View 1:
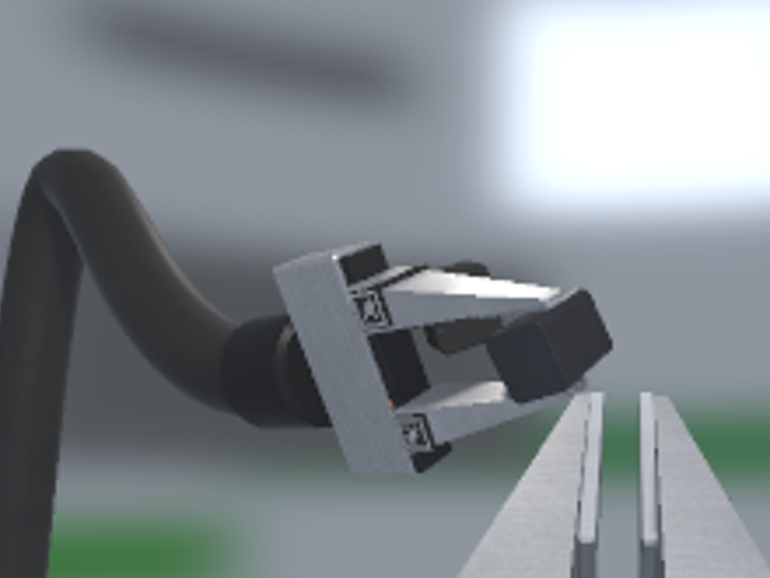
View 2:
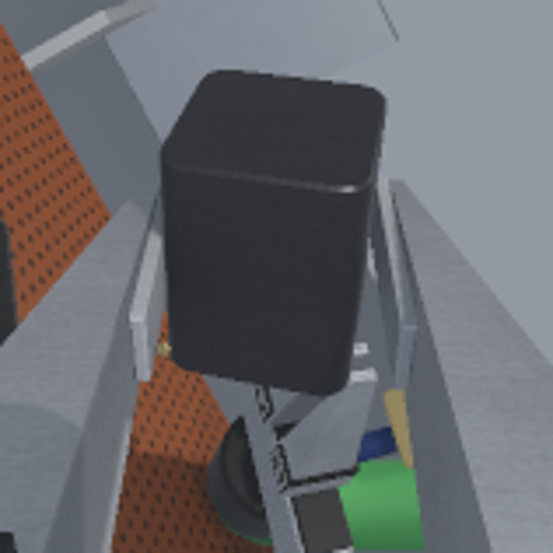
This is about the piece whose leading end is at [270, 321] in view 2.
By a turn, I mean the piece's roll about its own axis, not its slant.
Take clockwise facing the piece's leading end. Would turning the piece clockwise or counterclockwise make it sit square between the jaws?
clockwise
